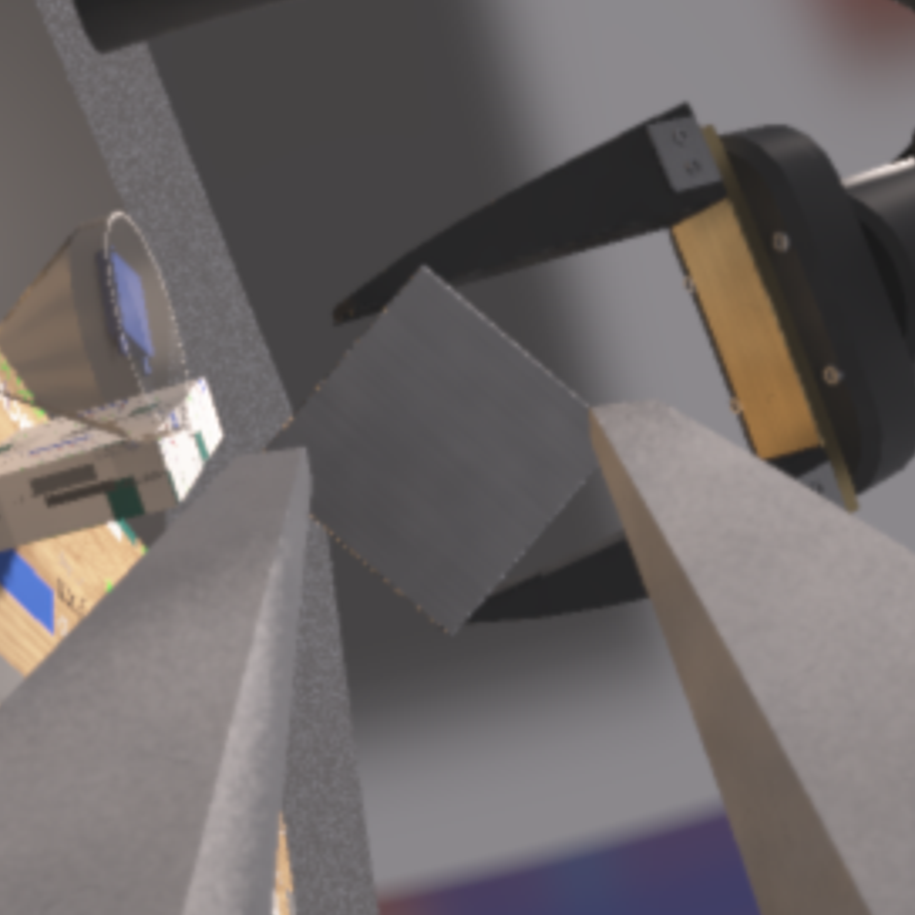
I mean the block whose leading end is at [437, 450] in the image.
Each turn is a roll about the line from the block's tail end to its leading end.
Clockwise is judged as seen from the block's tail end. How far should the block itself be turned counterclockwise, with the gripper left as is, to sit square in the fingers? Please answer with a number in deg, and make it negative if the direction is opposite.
29
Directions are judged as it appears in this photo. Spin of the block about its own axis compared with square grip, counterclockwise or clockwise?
counterclockwise
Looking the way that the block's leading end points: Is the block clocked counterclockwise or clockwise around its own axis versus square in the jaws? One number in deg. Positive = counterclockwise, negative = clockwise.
-29
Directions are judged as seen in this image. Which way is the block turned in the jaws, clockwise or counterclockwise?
counterclockwise
